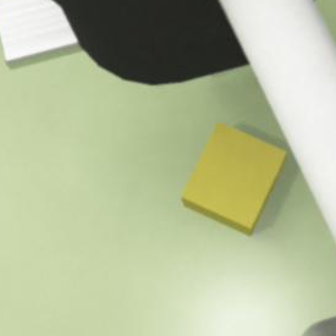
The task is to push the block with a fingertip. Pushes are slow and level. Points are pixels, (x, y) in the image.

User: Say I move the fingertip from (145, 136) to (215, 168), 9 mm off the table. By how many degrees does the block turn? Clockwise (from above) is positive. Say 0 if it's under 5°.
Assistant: 0
